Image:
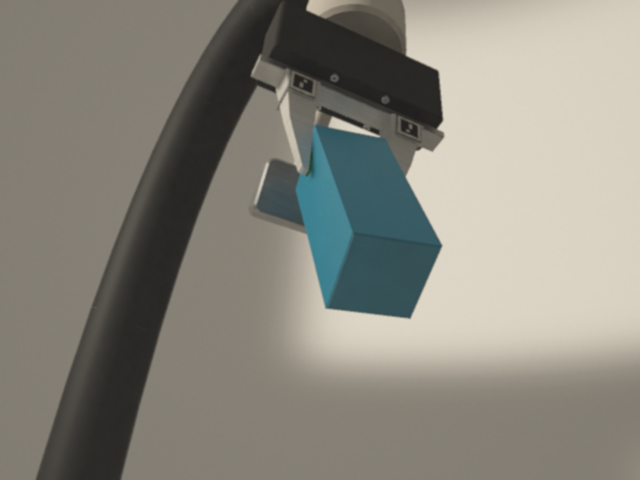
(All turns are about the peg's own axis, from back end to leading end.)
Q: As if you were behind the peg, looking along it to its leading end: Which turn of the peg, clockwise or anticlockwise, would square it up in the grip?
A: Anticlockwise

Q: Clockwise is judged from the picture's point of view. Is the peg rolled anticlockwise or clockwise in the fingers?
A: Anticlockwise

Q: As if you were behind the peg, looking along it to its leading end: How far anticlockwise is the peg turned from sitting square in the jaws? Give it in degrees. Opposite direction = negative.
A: -9
